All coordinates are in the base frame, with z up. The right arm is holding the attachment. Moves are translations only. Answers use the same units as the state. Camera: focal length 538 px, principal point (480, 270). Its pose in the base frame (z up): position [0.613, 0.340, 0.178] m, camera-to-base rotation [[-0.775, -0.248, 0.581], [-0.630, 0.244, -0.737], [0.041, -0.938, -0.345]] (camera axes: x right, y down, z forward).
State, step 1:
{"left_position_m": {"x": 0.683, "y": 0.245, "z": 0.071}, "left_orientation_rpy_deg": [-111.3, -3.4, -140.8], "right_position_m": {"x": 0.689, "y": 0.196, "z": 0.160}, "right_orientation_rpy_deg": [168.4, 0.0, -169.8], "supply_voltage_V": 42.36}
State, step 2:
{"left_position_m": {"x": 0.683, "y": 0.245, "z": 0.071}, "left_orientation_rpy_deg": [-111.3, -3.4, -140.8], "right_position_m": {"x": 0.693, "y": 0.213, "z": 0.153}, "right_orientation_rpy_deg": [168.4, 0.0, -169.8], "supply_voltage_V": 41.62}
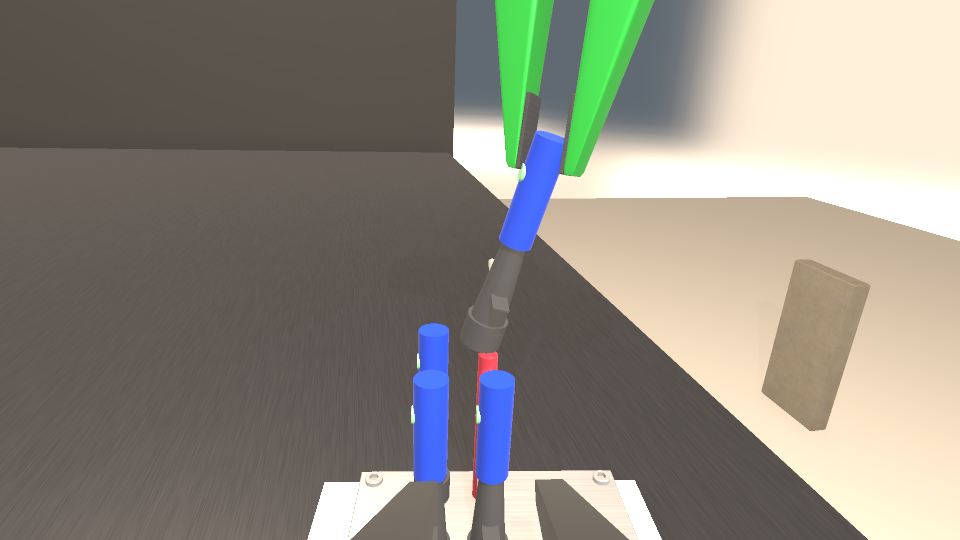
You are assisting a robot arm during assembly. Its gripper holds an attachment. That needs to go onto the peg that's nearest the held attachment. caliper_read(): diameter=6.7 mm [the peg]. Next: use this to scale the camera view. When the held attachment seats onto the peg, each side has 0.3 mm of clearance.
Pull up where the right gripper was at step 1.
{"x": 0.689, "y": 0.196, "z": 0.160}
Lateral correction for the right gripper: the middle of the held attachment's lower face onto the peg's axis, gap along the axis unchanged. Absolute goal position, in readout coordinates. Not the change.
{"x": 0.694, "y": 0.207, "z": 0.153}
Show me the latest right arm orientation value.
[168.4, 0.0, -169.8]
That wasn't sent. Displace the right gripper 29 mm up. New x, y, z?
{"x": 0.693, "y": 0.213, "z": 0.182}
